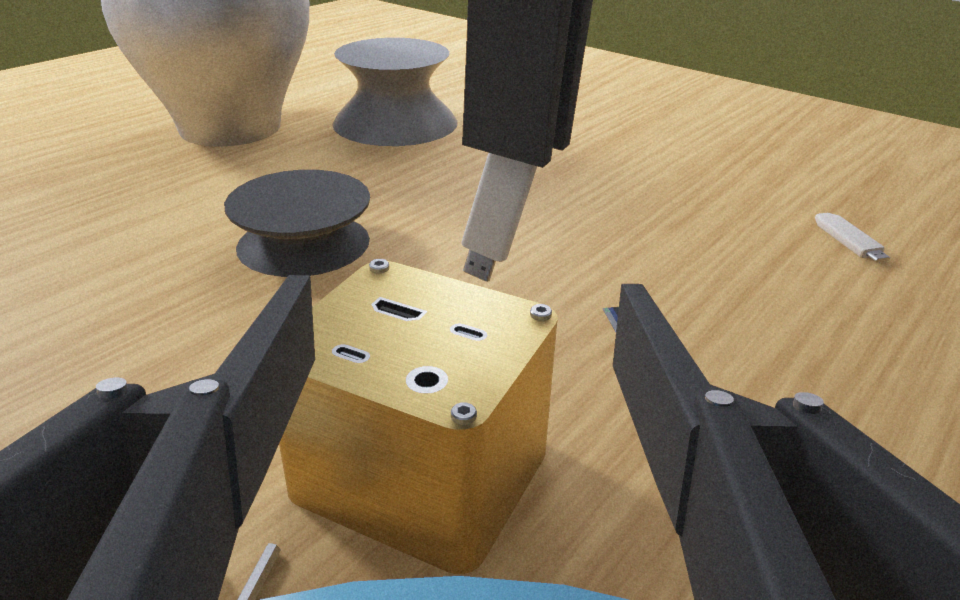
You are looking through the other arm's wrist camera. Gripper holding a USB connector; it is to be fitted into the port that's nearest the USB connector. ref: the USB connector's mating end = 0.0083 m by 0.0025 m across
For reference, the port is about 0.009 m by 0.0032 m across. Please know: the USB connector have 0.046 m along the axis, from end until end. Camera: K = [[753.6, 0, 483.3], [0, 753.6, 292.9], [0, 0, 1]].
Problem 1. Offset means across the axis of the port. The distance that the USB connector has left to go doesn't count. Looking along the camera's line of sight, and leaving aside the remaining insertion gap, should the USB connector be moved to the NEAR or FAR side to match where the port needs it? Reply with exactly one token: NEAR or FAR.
NEAR

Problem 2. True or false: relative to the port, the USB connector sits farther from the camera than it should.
True

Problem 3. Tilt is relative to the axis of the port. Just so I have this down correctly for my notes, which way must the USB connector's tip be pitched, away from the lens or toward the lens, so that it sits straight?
Away

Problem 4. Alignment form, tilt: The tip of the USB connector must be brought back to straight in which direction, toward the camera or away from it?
The tip must be brought back 13° away from the camera.

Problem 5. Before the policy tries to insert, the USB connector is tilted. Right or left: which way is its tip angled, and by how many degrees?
Left, 16 degrees

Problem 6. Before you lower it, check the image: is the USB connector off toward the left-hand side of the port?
No
